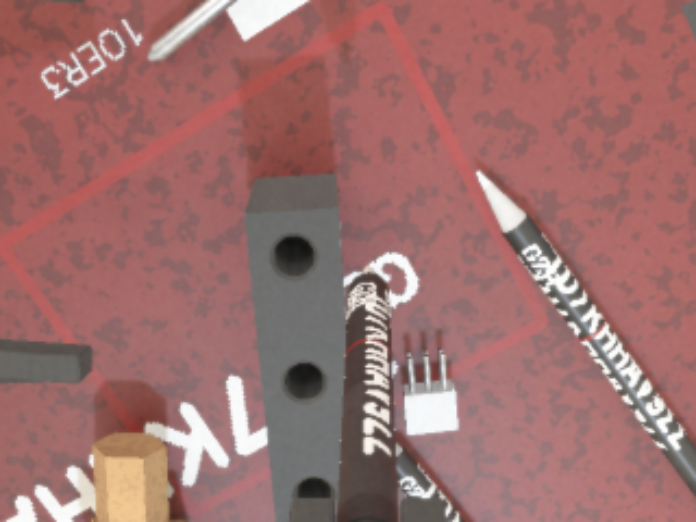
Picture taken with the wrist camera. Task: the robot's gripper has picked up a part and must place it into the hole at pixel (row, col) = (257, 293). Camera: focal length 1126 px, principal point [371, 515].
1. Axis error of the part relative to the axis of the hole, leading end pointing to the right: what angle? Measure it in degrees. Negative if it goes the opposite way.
2
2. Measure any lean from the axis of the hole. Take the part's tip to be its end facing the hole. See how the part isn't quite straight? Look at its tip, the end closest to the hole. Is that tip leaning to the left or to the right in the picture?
Right
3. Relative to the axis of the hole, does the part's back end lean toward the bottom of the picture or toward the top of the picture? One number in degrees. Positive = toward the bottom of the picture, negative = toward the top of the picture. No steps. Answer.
4
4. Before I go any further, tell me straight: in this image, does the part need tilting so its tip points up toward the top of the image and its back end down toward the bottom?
No
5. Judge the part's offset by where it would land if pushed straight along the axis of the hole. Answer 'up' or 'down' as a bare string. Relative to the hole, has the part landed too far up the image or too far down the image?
up
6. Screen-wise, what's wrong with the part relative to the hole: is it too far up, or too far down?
It's too far up on the screen.
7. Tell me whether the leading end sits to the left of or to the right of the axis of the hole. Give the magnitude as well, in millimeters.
Right, 19.2 mm
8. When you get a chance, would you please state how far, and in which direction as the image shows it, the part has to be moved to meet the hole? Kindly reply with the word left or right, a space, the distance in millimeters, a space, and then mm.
left 19.2 mm
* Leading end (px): [369, 266]
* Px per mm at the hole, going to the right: 3.8
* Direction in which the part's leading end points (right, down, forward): [0.00, -0.51, 0.86]
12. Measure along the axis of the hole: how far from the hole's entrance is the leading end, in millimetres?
Unclear when looking along the axis: probably 10 to 41 mm. A look from the side would help.
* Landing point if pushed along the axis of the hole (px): [367, 253]
